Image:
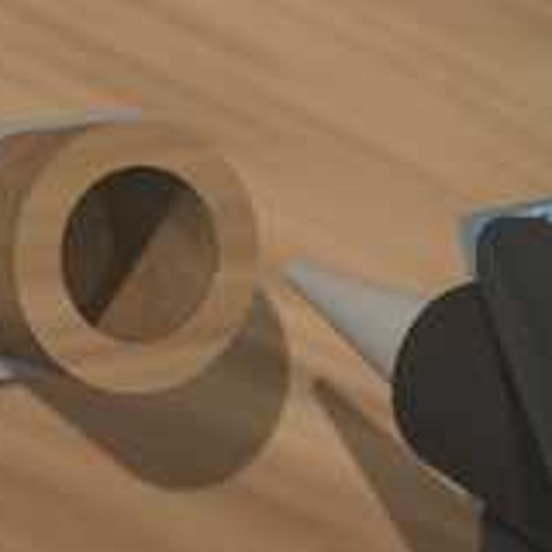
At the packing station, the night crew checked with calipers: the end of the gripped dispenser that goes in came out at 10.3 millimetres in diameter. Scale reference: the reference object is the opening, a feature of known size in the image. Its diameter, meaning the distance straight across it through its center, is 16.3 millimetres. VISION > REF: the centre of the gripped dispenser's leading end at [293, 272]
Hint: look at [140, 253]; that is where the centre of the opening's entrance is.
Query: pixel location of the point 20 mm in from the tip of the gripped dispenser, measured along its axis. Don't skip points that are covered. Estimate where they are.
[398, 334]

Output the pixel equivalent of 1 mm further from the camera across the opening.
9.7

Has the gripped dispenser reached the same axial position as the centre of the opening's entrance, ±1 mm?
Yes

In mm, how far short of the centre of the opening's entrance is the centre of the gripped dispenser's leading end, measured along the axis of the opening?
0.4 mm

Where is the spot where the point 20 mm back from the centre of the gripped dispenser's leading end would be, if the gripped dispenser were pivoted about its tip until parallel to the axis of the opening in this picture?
[393, 282]

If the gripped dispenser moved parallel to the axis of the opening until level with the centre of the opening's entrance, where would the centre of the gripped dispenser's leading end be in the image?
[291, 272]

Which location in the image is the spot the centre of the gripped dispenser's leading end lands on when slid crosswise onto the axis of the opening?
[142, 253]

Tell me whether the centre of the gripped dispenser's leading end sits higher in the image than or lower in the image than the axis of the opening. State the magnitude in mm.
0.4 mm lower

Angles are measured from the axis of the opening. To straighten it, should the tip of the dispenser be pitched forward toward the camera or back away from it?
The tip should be pitched back away from the camera.

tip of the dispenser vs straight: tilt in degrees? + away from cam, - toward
-3°

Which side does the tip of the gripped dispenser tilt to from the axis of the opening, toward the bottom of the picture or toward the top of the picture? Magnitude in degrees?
12 degrees up

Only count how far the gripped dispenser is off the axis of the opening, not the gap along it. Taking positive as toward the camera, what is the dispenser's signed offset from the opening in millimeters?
-16.2 mm

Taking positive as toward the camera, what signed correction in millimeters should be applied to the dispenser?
+16.2 mm

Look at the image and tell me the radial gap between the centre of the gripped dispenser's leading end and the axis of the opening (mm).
16.2
